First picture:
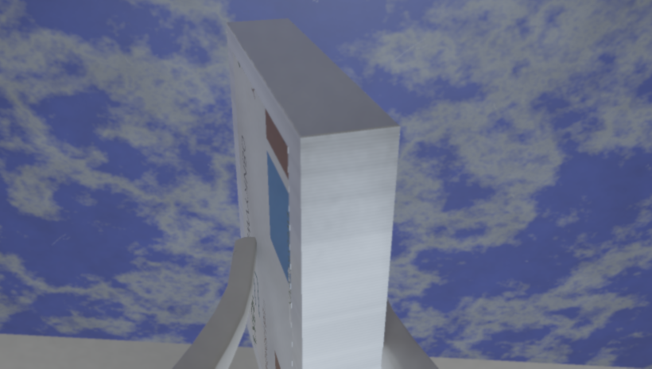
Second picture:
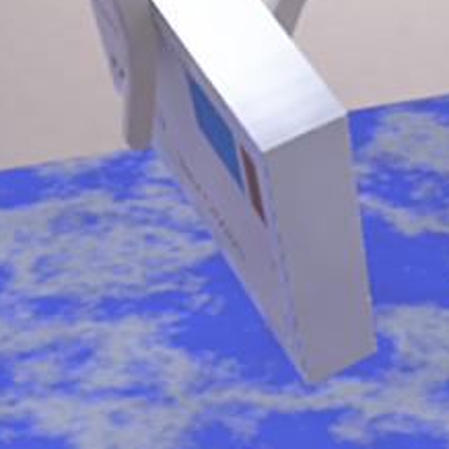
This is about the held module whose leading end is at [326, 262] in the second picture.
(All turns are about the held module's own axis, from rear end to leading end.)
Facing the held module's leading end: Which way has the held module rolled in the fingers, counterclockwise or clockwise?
counterclockwise
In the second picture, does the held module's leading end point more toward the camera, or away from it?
toward
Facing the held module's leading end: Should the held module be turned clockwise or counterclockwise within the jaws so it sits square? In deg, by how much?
15° clockwise
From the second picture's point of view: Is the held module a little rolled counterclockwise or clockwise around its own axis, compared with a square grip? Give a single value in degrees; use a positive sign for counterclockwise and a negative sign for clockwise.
15
